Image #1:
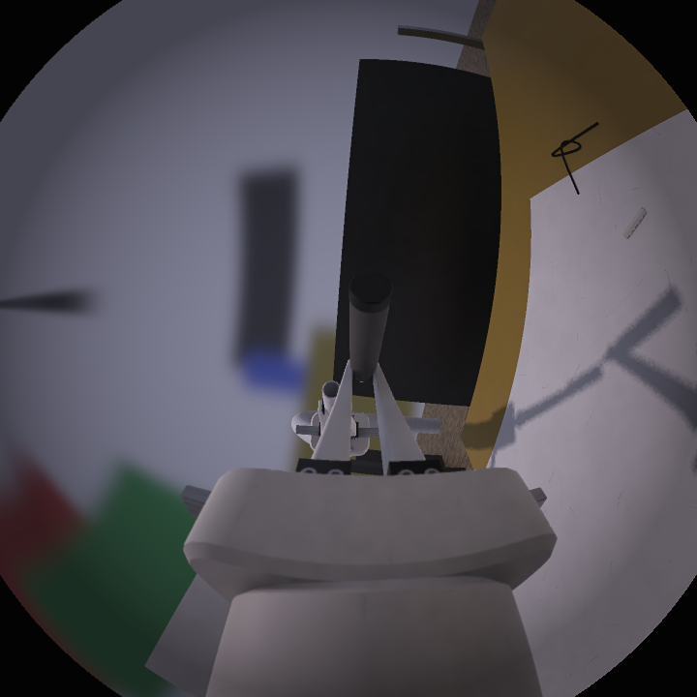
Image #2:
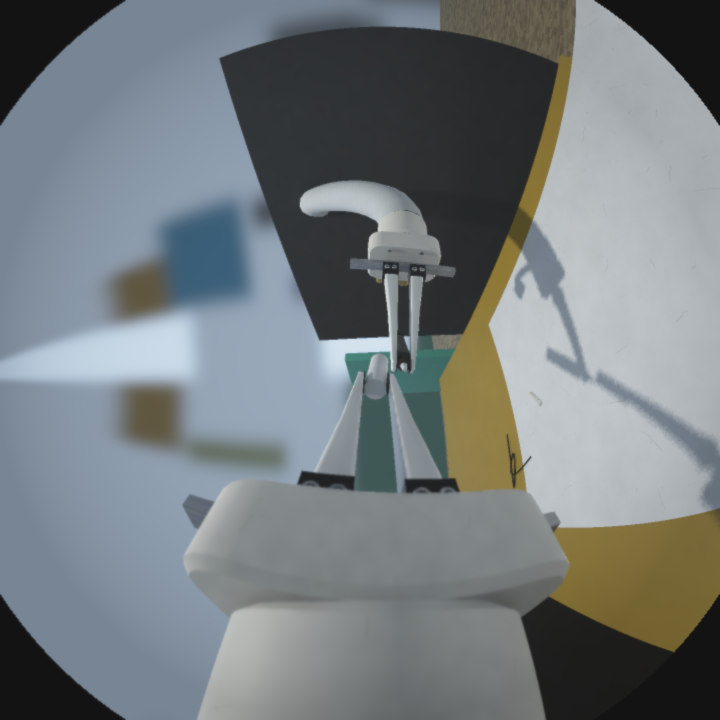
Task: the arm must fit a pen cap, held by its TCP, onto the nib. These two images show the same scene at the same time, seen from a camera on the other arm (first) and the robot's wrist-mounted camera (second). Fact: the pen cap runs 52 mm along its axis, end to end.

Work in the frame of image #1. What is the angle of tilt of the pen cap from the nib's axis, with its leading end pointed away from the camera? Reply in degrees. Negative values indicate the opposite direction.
-1
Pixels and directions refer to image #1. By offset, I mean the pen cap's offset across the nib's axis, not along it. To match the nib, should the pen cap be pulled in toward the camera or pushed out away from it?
Pushed out
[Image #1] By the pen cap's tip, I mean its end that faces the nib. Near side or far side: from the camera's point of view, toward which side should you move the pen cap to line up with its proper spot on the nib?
Far side
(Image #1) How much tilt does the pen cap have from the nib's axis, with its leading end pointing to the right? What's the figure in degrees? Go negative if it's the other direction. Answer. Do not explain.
3
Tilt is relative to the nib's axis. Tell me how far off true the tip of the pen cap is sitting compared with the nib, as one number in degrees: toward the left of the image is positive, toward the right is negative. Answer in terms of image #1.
-3°
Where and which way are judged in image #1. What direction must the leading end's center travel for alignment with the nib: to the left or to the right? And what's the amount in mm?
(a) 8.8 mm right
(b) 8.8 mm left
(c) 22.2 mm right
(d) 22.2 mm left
c
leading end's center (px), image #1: (331, 389)
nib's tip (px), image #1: (361, 380)
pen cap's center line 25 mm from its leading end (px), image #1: (332, 399)
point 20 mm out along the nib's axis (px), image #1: (360, 389)
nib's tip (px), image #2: (404, 370)
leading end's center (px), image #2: (379, 361)
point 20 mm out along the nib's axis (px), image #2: (407, 379)
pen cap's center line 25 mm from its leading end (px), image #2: (377, 373)
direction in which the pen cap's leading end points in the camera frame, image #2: [0.12, -0.33, 0.94]
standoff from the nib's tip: 3.5 mm
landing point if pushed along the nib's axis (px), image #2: (379, 360)
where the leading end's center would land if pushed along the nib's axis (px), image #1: (331, 388)
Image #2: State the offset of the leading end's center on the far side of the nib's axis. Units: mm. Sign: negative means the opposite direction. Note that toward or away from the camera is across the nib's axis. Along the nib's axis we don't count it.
-11.5
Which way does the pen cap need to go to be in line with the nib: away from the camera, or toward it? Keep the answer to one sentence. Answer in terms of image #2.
It needs to go away from the camera.
